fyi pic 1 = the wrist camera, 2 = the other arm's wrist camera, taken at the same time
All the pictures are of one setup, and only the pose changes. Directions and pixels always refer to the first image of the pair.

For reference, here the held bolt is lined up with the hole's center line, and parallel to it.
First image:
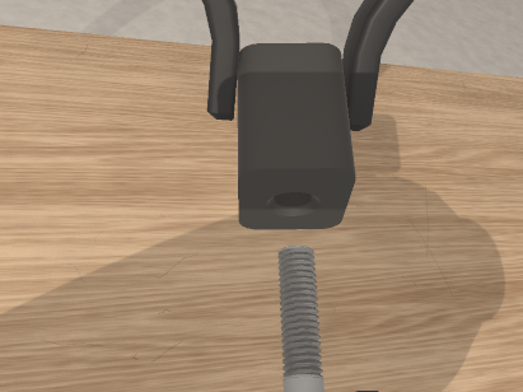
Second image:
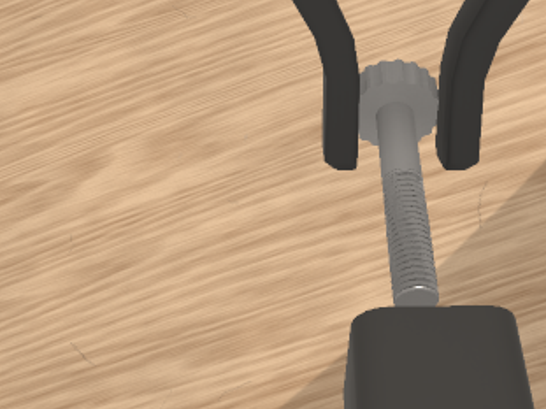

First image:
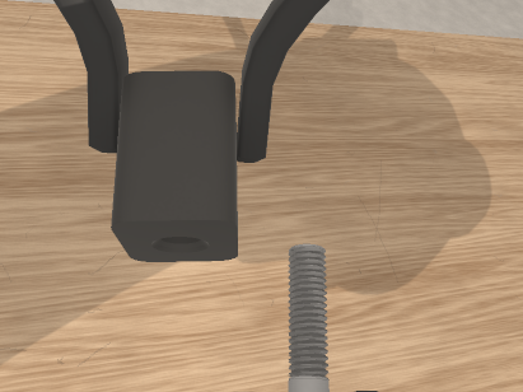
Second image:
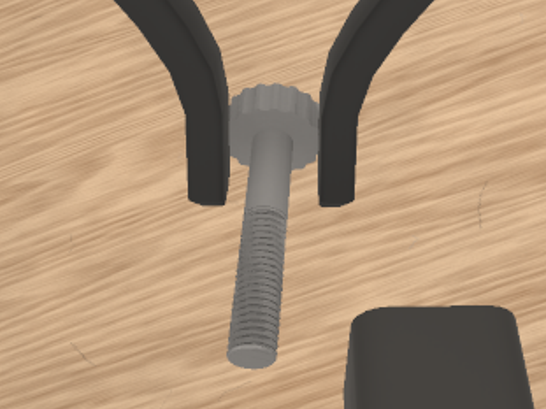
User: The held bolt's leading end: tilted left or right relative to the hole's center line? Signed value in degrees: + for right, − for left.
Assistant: 3

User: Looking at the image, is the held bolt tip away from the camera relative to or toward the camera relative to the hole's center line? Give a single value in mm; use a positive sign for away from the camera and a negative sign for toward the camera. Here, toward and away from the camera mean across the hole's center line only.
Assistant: 0.2
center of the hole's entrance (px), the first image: (180, 245)
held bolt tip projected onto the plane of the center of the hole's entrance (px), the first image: (306, 243)

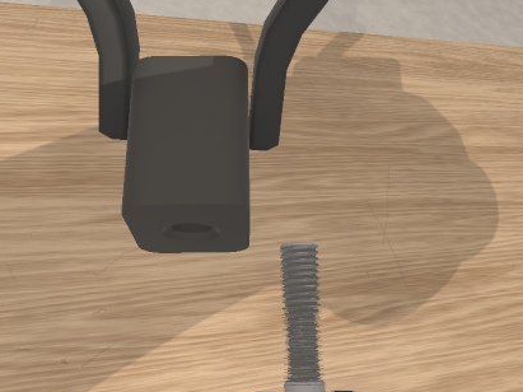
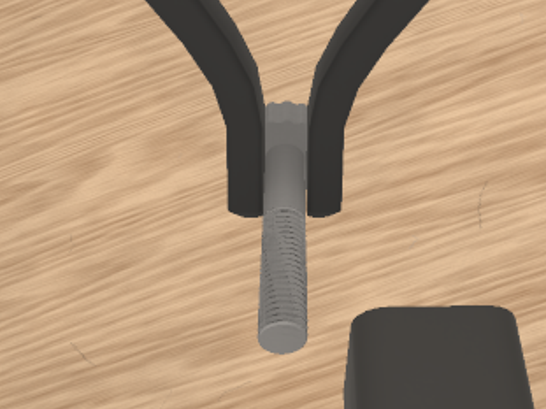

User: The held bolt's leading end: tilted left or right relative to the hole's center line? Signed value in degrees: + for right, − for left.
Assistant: 0

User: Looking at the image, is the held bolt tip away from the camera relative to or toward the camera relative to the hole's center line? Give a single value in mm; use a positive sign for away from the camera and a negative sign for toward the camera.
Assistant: -2.0
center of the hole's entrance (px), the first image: (191, 233)
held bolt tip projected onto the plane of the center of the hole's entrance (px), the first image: (298, 229)

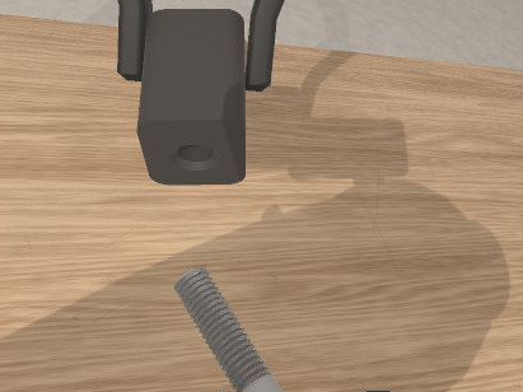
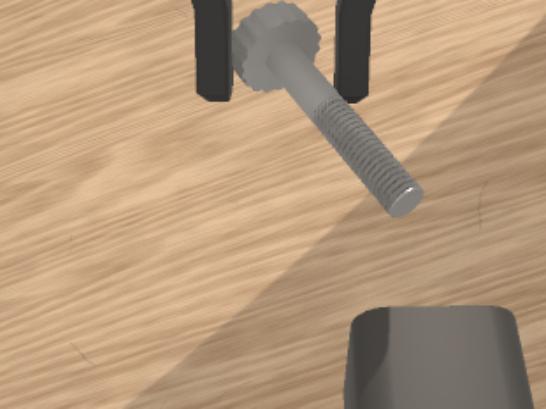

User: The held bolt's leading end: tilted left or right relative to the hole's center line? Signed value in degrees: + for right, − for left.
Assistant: -31

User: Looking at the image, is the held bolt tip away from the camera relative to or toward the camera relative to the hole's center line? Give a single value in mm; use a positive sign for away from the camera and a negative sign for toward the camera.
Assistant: -1.9
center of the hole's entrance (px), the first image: (195, 158)
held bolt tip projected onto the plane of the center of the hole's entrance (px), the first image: (194, 154)

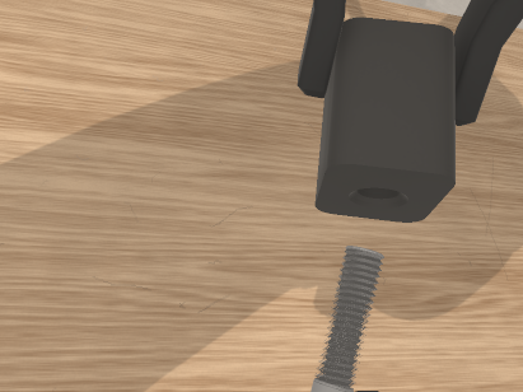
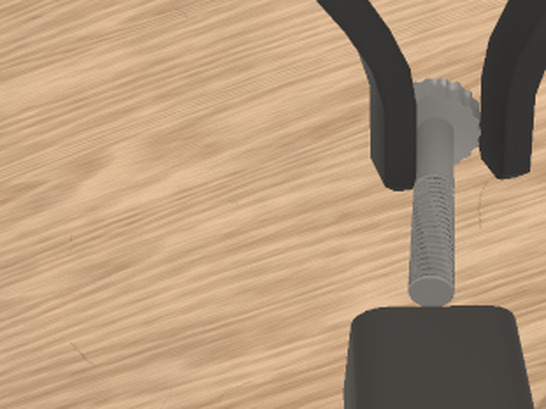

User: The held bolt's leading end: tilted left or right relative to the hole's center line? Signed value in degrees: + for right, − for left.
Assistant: 10

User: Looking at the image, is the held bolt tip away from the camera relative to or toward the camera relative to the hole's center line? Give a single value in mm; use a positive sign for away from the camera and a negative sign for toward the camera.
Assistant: -1.9
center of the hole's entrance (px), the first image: (378, 198)
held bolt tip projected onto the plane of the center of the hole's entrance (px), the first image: (367, 194)
